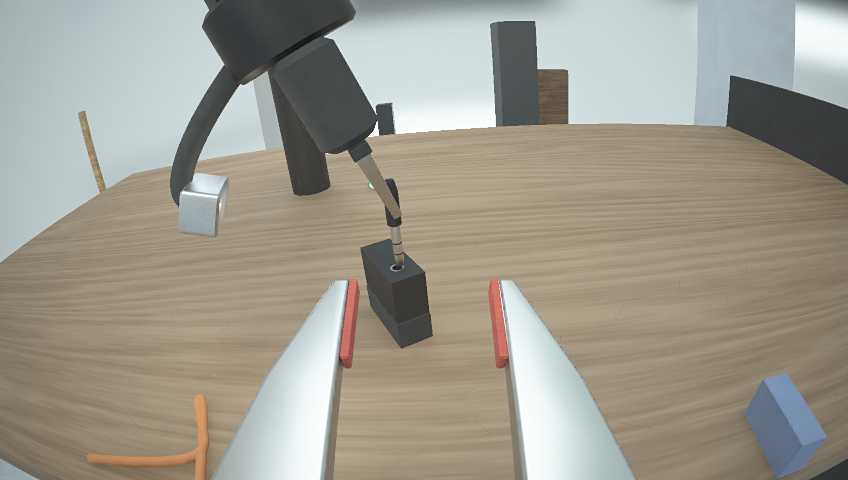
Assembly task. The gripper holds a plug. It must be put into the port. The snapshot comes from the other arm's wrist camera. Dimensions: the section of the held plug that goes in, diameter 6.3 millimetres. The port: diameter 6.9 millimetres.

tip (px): [400, 264]
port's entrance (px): [397, 267]
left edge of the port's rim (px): [392, 268]
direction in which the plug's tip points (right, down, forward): [0.09, 0.89, 0.45]
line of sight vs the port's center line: 60 degrees
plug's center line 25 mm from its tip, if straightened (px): [395, 230]
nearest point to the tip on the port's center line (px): [396, 265]
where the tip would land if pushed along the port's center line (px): [400, 266]

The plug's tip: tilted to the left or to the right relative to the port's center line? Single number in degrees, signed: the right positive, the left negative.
0
